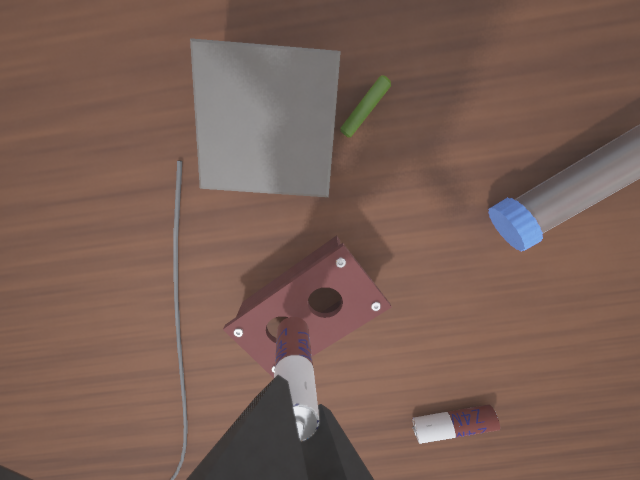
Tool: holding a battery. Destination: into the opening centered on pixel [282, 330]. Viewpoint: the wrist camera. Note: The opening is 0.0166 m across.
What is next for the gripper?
Swing the battery's rear end 4.6° to the left and 5.4° further from the camera, pivoting on its leading end. Move the battery 4.7 mm to the left and 7.8 mm further from the camera. Then push it straight in.
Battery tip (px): (292,330)
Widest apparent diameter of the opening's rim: 34 px
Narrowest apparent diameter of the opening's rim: 28 px
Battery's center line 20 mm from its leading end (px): (293,359)
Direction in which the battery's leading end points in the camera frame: [-0.10, -0.27, 0.96]
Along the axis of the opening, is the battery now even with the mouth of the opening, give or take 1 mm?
No
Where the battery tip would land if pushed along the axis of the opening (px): (294,318)
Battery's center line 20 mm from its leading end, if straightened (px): (289,362)
